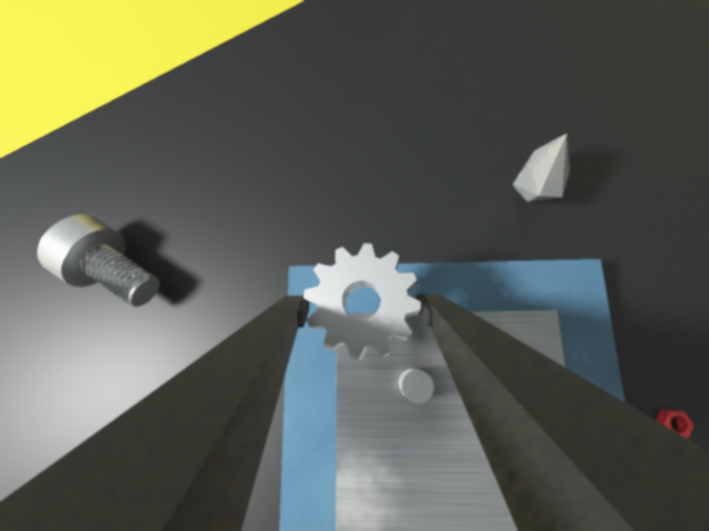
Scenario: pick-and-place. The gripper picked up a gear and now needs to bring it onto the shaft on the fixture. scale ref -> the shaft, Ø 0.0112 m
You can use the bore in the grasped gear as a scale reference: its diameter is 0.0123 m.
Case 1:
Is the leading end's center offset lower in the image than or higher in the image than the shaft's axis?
Higher

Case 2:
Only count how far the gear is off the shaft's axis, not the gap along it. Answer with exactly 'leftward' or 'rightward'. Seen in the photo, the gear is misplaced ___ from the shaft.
leftward

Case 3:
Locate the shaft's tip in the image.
[417, 386]

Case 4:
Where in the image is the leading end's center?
[364, 304]

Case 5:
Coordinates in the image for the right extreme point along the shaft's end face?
[433, 386]

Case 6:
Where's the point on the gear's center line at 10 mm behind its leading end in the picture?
[361, 300]

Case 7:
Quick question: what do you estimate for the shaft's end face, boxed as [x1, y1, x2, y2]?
[401, 370, 433, 403]

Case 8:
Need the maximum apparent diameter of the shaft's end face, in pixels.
34 px

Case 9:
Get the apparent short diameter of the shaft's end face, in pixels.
32 px

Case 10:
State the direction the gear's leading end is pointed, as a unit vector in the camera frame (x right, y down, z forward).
[0.11, 0.23, 0.97]

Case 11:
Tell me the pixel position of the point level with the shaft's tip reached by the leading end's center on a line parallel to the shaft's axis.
[365, 309]

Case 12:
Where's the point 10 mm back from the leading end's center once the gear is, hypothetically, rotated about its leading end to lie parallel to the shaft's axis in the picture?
[362, 300]

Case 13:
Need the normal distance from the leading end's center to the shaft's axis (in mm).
33 mm
